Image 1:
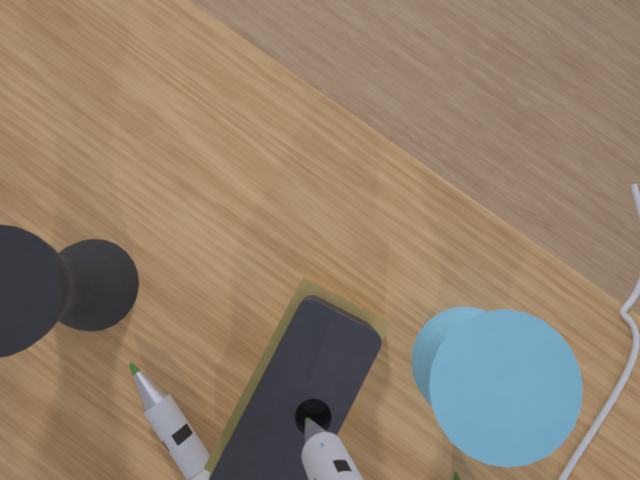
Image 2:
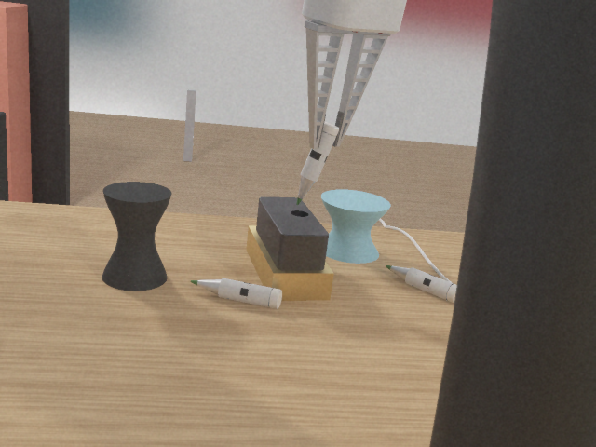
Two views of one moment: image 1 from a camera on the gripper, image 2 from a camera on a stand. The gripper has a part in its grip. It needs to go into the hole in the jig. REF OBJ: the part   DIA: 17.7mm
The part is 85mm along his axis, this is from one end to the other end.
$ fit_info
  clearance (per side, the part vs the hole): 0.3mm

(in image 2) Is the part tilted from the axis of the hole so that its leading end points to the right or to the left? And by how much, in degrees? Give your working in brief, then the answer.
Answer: Leading end at [297, 204]
50 mm back along its center line: [316, 158]
If it were straight, that would be at [303, 155]
The difference has a component of 14.1 px to the right
At about 1.04 px/mm, that's 14.1 / 1.04 = 13.6 mm
Its back end leans asin(13.6 / 50) = 16° that way, so its leading end points to the left
Answer: Left, 16°
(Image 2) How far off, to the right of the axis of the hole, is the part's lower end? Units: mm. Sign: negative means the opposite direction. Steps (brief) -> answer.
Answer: Leading end at [297, 204], hole at [299, 213]
Gap along the axis ≈ 9.0 mm
Pushed straight in, it lands at [296, 213]
Its miss has a component of 3.4 px to the left
Scale that way ≈ 1.01 px/mm
Offset = 3.4 / 1.01 = 3.4 mm
Answer: -3.4
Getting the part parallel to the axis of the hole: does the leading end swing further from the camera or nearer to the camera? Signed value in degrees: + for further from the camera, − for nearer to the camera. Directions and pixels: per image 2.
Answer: 4
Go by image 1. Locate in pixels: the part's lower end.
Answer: [307, 419]
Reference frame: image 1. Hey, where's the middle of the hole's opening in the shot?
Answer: [313, 417]
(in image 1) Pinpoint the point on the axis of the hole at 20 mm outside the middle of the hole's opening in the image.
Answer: [312, 432]
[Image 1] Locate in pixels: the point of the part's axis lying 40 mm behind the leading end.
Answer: [329, 467]
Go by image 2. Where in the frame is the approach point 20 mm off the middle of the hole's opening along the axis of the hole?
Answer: [301, 194]
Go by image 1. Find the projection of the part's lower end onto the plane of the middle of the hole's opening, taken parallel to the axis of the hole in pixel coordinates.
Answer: [307, 413]
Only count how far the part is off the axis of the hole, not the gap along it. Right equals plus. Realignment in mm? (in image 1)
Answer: 2.8 mm
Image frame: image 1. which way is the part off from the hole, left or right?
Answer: left
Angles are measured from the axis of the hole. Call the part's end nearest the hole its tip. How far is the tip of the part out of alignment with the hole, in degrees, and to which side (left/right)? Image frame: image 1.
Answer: 15 degrees, left
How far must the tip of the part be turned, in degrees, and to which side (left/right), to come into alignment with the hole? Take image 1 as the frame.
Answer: 15 degrees, right
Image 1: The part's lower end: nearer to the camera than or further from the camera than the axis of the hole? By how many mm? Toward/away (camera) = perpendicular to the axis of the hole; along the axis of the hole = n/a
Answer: Nearer, 1.8 mm
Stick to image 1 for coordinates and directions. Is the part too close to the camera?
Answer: Yes.
